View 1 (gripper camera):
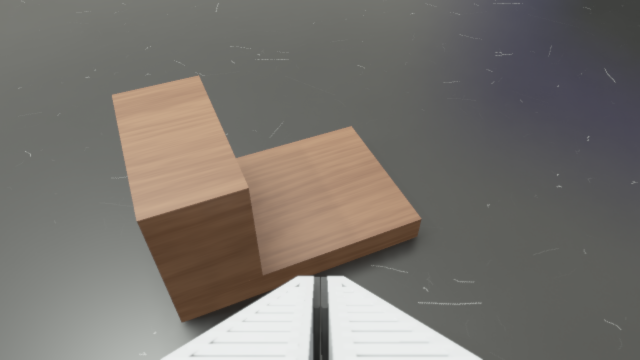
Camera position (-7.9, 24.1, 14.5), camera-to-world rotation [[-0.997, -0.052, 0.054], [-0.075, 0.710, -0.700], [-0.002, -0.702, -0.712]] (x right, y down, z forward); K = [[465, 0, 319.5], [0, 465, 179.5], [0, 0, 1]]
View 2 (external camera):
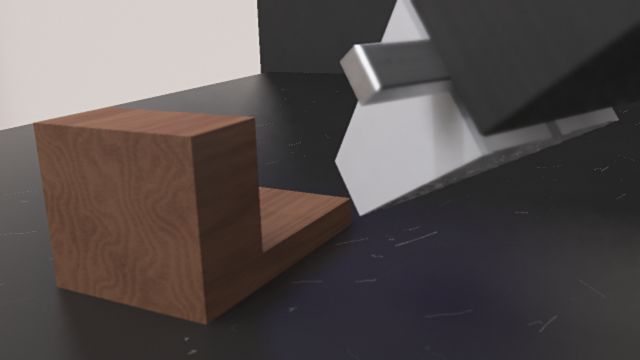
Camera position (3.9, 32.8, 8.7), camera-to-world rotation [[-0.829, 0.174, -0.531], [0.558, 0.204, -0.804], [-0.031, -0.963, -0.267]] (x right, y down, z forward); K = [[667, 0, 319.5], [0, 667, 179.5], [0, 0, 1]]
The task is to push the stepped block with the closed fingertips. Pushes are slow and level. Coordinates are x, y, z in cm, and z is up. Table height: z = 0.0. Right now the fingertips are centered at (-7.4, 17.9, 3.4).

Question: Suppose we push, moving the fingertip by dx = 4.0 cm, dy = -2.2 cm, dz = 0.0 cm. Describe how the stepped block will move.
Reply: It slides, and turns clockwise by about 15° (seen from above).
